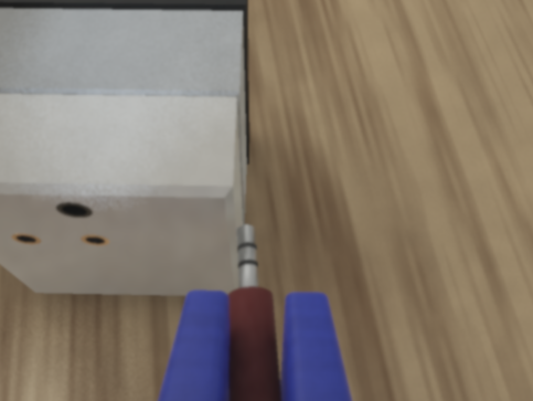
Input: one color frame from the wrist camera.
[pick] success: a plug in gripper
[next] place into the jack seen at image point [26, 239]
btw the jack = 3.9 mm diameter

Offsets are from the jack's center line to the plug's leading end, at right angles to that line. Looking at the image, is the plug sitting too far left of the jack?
No
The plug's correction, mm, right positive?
-40.4 mm
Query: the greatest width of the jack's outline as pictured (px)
21
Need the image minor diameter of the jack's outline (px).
7
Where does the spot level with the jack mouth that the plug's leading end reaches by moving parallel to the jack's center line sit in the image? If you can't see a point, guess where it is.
(246, 226)
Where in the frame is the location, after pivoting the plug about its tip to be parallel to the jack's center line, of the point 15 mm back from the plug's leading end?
(243, 308)
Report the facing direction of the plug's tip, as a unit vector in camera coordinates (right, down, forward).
[-0.05, -0.79, 0.62]
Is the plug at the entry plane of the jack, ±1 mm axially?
yes
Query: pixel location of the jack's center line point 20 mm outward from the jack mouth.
(2, 341)
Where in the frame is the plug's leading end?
(246, 227)
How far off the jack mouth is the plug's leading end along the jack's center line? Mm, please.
0.4 mm
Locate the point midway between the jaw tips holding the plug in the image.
(256, 343)
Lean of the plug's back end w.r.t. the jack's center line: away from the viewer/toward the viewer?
toward
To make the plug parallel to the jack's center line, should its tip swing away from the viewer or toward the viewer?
toward
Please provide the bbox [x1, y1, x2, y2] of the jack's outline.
[16, 235, 36, 242]
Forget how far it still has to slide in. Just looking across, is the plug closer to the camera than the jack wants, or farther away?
closer
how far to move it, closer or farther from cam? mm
farther, 18.9 mm
